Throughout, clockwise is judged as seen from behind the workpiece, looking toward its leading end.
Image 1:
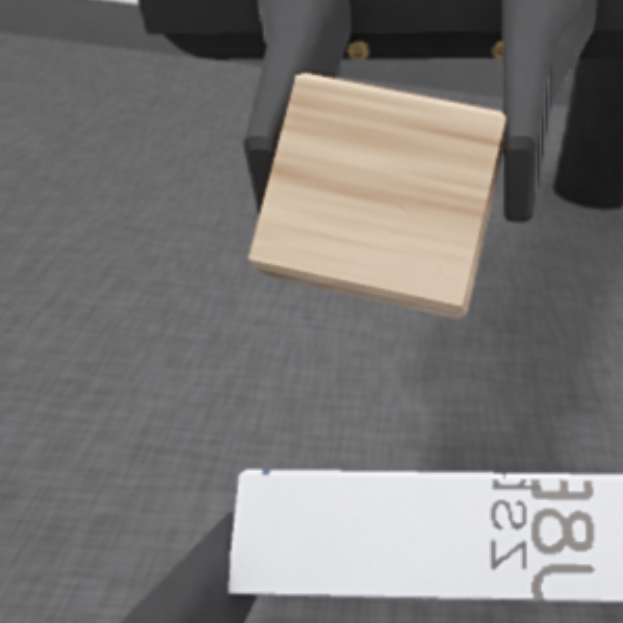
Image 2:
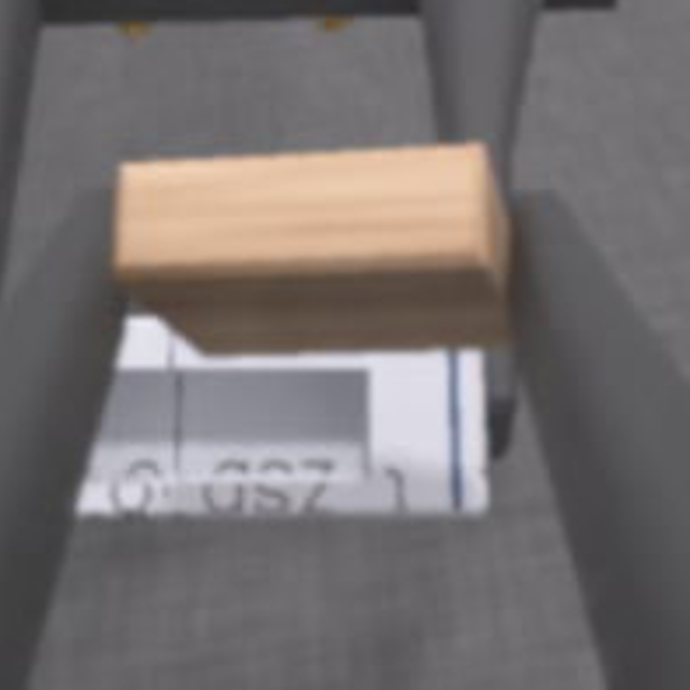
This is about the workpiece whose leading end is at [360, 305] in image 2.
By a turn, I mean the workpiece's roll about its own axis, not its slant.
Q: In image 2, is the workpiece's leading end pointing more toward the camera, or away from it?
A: Away

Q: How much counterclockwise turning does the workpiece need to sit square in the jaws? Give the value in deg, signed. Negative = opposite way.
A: 1
